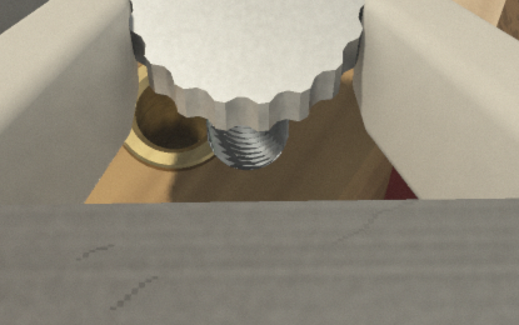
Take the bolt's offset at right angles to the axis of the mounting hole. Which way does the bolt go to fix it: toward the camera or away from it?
Away from the camera, 8.4 mm.
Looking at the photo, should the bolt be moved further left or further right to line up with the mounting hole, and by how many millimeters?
Further left, 10.8 mm
